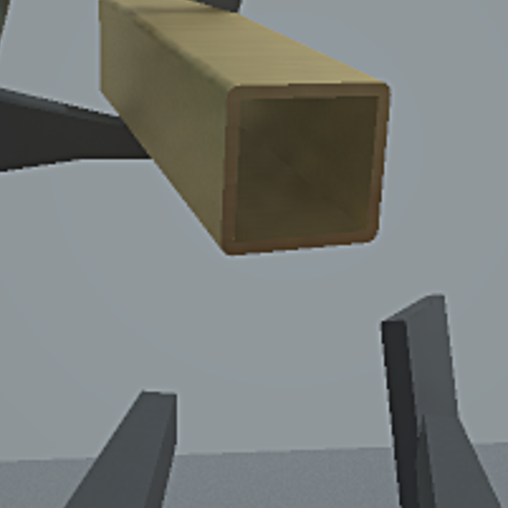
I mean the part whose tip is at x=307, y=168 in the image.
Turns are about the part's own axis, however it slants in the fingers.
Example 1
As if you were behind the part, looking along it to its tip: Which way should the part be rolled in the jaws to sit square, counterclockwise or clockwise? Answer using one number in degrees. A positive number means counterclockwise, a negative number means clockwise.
15
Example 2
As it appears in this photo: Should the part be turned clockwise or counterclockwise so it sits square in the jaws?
Clockwise
